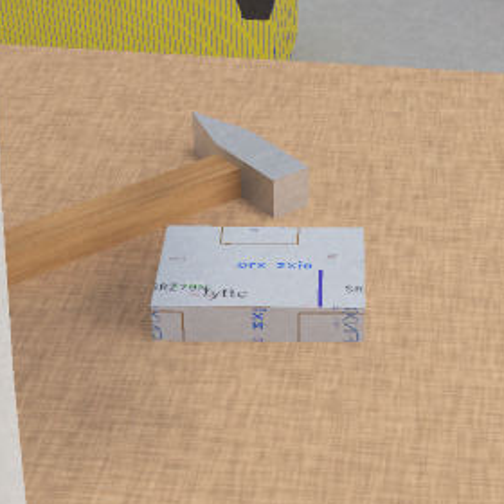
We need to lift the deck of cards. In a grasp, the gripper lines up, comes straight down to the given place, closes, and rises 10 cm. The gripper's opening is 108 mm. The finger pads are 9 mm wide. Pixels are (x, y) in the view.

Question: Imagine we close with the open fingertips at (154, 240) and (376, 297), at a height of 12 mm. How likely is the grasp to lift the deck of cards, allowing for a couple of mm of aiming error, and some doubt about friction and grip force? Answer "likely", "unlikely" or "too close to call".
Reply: too close to call
